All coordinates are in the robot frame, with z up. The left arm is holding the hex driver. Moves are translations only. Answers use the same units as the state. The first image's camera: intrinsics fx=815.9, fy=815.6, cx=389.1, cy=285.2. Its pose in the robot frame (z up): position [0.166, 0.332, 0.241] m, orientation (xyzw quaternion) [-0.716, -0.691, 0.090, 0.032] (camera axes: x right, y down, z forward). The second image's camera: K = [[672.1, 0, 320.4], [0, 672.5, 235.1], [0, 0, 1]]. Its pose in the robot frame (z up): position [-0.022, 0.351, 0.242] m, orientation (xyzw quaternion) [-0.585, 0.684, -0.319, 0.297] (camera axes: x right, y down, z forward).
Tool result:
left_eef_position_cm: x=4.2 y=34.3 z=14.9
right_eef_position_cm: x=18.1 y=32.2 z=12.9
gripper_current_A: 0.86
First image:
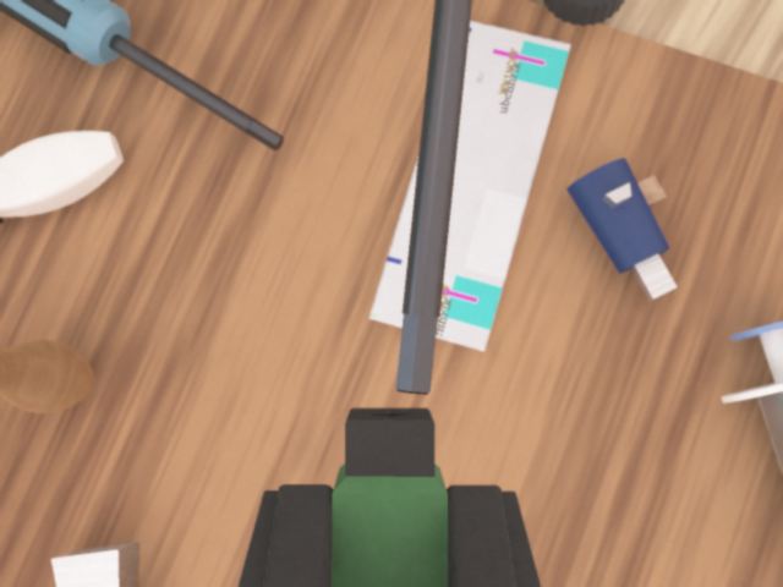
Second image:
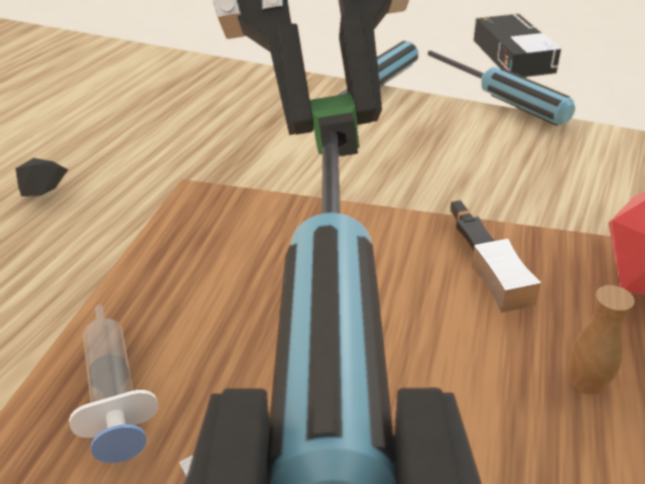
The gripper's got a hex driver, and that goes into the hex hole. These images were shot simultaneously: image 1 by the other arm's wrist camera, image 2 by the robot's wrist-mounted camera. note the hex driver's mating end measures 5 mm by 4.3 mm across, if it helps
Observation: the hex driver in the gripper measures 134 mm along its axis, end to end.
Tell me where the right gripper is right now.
x=18.1 y=32.2 z=12.9
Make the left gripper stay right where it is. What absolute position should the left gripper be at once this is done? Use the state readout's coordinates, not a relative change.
x=4.2 y=34.3 z=14.9
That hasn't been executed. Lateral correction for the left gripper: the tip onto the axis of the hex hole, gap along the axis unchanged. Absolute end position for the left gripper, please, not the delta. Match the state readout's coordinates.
x=4.2 y=34.0 z=14.7
